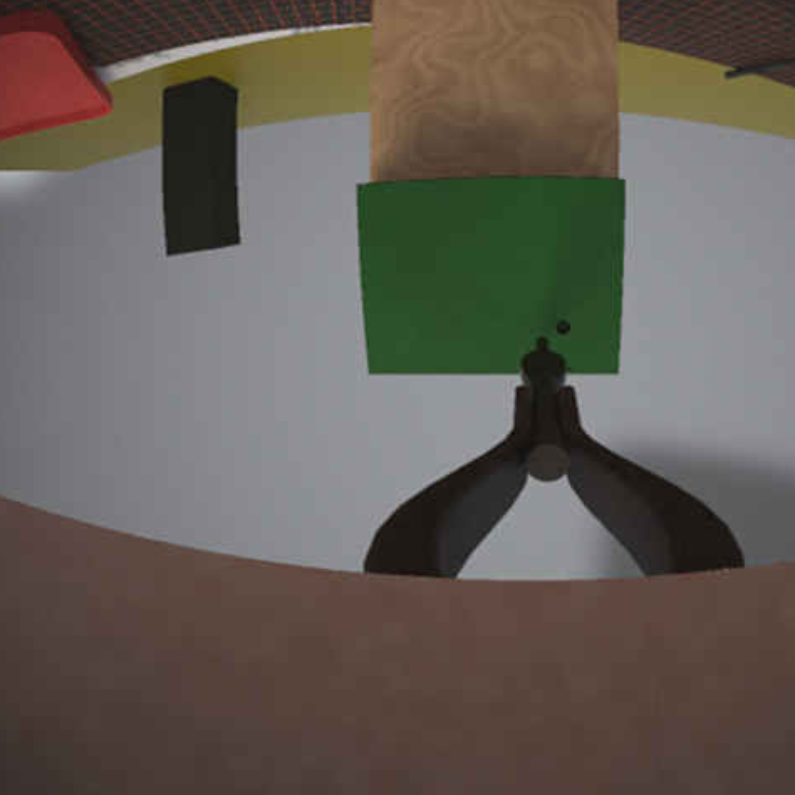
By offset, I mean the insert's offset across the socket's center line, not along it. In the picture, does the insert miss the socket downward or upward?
It misses downward in the picture.
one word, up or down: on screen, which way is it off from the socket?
down
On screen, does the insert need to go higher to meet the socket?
Yes
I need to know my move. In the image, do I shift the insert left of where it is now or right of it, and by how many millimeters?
Right of it, 6 mm
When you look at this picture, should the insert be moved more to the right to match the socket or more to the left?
right
